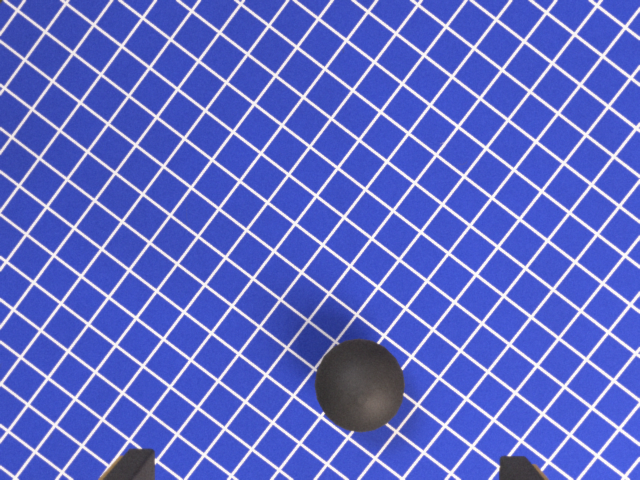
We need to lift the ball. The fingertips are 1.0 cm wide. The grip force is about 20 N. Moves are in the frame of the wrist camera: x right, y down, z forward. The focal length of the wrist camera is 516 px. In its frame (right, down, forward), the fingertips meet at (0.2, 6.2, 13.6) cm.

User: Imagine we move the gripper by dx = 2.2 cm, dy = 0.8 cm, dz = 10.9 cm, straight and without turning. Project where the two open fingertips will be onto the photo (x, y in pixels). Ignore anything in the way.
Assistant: (275, 386) and (466, 389)

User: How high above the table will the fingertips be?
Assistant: -1.2 cm

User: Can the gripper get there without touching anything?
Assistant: No

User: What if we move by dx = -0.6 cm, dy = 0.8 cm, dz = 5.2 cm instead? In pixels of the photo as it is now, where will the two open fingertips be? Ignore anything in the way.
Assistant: (183, 430) and (430, 435)

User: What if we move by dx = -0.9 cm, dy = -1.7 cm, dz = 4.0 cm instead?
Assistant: (167, 370) and (431, 375)

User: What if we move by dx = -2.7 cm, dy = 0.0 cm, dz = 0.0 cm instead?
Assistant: (52, 471) and (394, 478)

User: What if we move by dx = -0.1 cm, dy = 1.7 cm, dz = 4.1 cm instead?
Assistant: (190, 467) and (452, 472)
